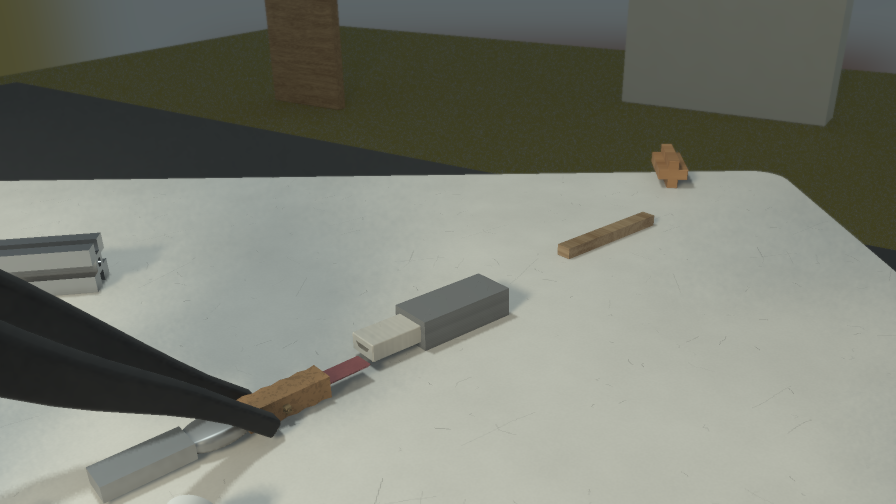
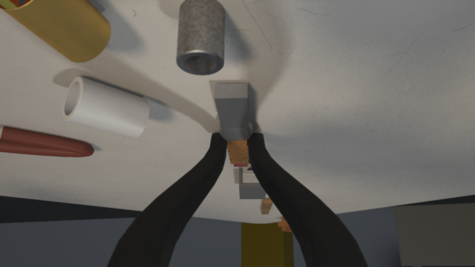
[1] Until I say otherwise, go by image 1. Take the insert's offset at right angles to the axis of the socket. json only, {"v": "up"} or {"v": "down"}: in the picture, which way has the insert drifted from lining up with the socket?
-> {"v": "down"}

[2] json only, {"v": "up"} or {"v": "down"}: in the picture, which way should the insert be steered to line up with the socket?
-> {"v": "up"}

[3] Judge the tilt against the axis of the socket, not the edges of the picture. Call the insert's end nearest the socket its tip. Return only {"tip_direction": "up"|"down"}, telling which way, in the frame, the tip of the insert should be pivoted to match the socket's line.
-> {"tip_direction": "down"}

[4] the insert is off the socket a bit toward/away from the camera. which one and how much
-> toward, 5.8 mm
